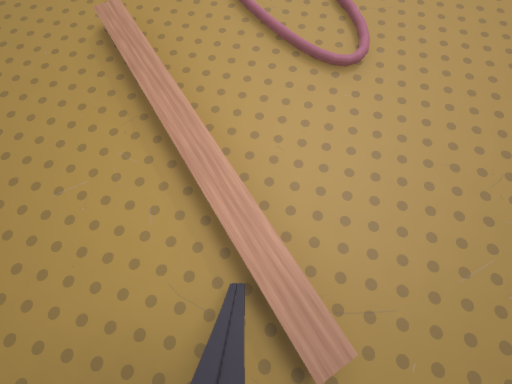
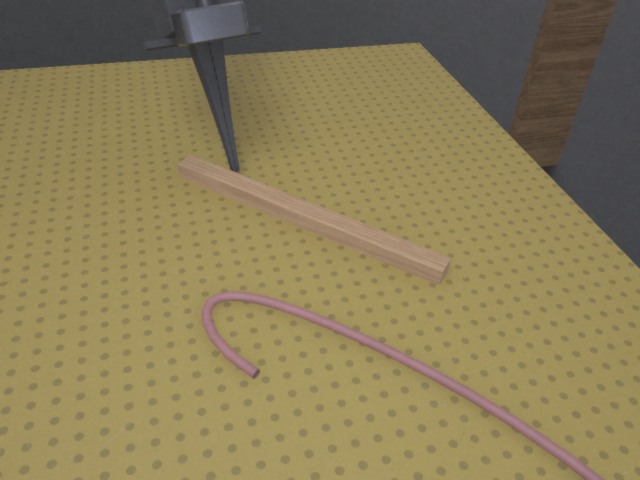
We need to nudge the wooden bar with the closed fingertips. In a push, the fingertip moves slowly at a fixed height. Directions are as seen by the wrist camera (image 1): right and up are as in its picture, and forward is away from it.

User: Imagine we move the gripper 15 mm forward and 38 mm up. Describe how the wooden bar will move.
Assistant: It slides, and turns counterclockwise by about 10° (seen from above).

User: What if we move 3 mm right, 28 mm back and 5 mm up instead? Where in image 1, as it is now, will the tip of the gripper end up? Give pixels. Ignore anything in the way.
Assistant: [240, 309]

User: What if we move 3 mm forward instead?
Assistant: [238, 286]
